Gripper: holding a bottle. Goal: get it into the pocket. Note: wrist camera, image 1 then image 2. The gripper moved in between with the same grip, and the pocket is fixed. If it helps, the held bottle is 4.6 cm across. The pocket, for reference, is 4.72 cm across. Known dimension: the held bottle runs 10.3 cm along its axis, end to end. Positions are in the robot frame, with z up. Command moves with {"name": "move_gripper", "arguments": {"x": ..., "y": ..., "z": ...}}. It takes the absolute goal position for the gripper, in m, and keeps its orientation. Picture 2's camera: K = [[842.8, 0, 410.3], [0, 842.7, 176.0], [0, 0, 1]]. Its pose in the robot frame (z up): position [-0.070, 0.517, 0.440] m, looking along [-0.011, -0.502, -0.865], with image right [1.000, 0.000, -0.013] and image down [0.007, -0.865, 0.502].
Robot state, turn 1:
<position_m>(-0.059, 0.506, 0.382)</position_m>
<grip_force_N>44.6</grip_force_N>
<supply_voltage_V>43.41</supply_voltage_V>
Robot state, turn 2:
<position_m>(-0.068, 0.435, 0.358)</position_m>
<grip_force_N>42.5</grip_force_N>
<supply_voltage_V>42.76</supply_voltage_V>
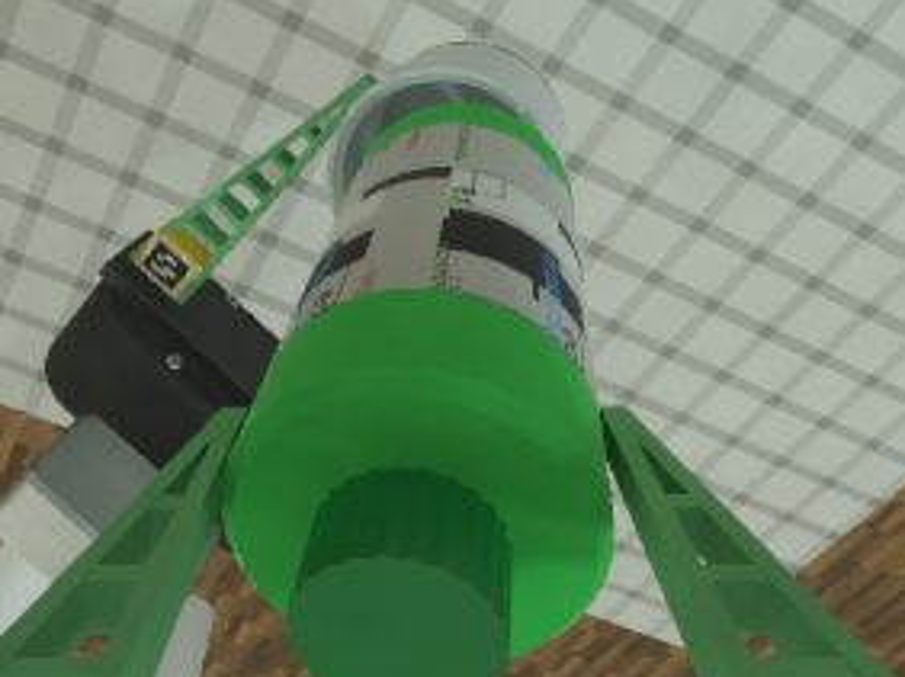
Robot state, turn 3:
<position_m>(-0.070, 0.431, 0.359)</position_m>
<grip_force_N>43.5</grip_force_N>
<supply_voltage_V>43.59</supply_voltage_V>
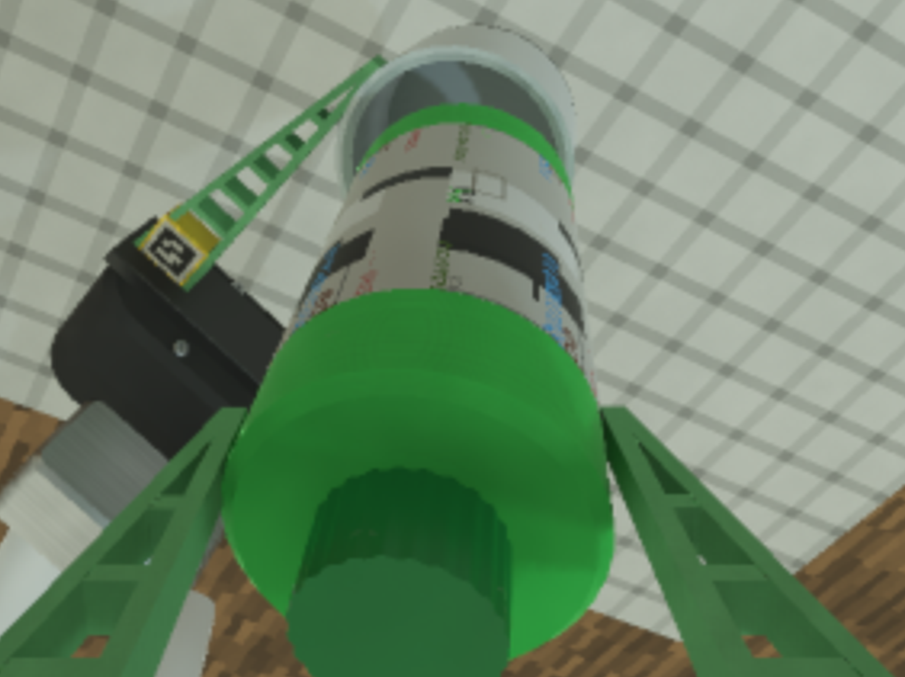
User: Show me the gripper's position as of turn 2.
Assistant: (-0.068, 0.435, 0.358)

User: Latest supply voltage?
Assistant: 43.59 V

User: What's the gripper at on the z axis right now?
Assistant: 0.359 m
